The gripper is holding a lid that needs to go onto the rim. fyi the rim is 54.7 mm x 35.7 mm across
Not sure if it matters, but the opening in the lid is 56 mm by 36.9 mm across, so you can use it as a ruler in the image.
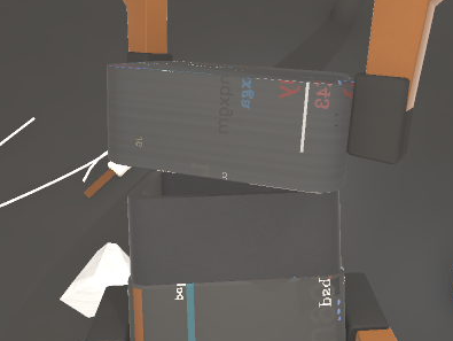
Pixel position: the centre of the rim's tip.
[234, 178]
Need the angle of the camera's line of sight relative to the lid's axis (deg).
72.1 degrees
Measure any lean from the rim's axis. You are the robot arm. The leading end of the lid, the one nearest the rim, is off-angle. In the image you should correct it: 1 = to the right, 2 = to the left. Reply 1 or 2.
1
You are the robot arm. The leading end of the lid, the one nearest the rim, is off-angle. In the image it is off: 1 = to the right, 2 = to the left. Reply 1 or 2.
2
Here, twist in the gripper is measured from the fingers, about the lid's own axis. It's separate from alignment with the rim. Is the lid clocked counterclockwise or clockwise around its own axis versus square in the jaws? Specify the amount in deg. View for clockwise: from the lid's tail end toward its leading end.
Counterclockwise, 22.1 degrees
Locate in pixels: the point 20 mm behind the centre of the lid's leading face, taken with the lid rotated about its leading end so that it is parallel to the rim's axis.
[231, 81]
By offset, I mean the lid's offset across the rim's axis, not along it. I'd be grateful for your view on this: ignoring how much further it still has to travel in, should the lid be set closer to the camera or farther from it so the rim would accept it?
farther
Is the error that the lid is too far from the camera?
No
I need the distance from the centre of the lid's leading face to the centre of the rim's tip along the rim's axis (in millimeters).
8.3 mm
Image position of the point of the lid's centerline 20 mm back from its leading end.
[237, 82]
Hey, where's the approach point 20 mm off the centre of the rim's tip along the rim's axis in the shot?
[232, 110]
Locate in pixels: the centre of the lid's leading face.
[233, 153]
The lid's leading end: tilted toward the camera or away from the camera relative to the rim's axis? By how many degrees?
Away, 8.9 degrees
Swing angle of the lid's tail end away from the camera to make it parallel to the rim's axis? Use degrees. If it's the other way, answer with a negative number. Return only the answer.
+8.9
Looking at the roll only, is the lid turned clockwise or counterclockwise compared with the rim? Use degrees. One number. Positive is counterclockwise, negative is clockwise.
-15.3
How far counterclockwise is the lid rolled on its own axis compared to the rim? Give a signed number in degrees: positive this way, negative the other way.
-15.3
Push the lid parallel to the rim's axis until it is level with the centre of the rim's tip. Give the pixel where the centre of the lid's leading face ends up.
[234, 182]
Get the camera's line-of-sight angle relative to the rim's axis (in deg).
76.8 degrees
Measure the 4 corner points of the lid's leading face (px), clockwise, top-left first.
[94, 162], [167, 126], [339, 146], [345, 198]
